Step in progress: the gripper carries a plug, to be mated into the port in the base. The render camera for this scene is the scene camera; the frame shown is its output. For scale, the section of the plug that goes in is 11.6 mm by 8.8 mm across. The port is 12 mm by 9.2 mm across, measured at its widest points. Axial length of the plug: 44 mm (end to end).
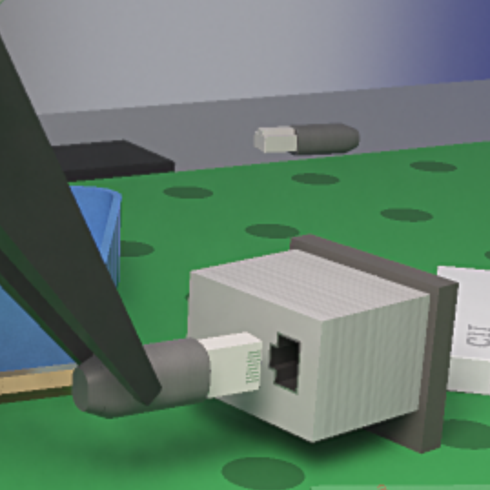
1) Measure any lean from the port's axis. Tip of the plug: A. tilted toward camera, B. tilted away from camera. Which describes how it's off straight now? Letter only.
A
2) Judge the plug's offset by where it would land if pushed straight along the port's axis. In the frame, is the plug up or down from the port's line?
It's up from the line in the frame.
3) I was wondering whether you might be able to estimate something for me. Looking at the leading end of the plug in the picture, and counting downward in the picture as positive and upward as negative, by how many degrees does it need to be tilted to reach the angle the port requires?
-4°
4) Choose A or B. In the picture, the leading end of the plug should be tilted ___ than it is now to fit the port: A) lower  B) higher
B
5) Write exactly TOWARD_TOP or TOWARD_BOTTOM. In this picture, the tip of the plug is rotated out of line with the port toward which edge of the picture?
TOWARD_BOTTOM
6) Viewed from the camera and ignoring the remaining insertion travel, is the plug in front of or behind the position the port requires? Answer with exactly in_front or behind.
behind
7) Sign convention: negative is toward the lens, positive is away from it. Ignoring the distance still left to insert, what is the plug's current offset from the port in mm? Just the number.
2.1
